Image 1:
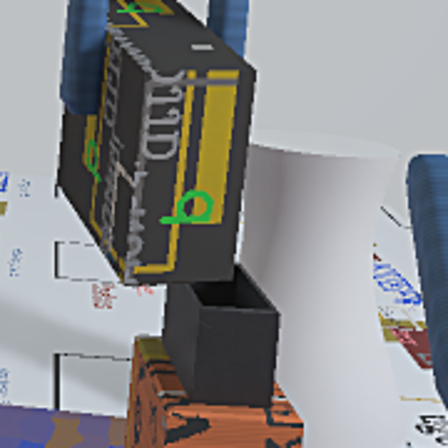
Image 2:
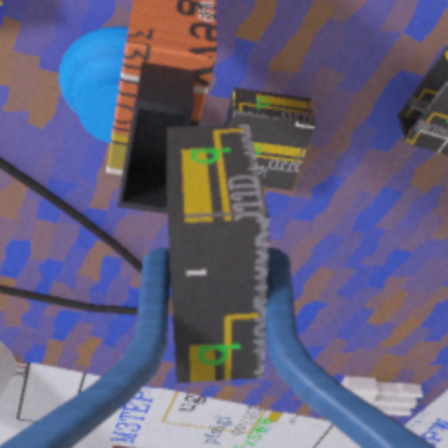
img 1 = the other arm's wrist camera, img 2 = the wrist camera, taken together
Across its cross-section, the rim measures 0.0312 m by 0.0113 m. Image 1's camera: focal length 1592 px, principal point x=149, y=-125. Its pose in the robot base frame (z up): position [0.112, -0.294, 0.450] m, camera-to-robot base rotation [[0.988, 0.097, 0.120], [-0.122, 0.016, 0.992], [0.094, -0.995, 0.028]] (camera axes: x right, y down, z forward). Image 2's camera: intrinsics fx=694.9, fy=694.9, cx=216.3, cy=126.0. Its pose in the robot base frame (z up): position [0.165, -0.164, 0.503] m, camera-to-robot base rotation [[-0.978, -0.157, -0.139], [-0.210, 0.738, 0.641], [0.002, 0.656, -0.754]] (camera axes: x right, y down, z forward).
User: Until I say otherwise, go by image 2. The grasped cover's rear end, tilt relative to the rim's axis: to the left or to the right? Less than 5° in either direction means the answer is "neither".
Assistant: neither
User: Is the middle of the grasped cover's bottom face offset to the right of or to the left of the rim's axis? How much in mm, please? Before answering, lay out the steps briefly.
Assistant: Leading end at x=209, y=201, rim at x=153, y=161
Gap along the axis ≈ 6.6 mm
Pushed straight on, it lands at x=209, y=178
Its miss has a component of 57.0 px to the right
Scale that way ≈ 4.74 px/mm
Offset = 57.0 / 4.74 = 12.0 mm
Answer: Right, 12.0 mm
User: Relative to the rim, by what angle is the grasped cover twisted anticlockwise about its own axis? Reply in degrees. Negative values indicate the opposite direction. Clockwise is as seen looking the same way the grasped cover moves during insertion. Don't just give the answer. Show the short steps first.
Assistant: Across its leading end, its midline runs from x=170, y=202 to x=247, y=199
Matched to the rim, that would run from x=171, y=196 to x=246, y=206
So it's rolled about 12° anticlockwise
Answer: 12
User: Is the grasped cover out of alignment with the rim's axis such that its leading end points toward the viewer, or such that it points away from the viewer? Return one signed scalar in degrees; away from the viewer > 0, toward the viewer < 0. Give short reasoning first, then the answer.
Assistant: Leading end at x=209, y=201
30 mm back along its center line: x=219, y=303
If it were straight, that would be at x=208, y=328
The difference has a component of 21.2 px toward the viewer
At about 3.37 px/mm, that's 21.2 / 3.37 = 6.3 mm
Its rear end leans asin(6.3 / 30) = 12° that way, so its leading end points away from the viewer
Answer: 12
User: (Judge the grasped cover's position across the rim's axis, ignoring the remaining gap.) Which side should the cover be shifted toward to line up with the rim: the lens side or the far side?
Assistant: the lens side
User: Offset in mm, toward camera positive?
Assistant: -4.2 mm
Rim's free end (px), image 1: x=221, y=284
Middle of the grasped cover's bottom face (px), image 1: x=139, y=230
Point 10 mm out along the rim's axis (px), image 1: x=227, y=216
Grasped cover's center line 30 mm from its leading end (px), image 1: x=159, y=35
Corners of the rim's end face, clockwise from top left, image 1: x=169, y=258, x=240, y=263, x=280, y=314, x=199, y=309
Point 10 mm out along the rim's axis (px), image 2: x=149, y=196
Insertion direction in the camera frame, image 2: [0.00, -0.66, 0.75]
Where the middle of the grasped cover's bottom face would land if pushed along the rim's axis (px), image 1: x=134, y=274
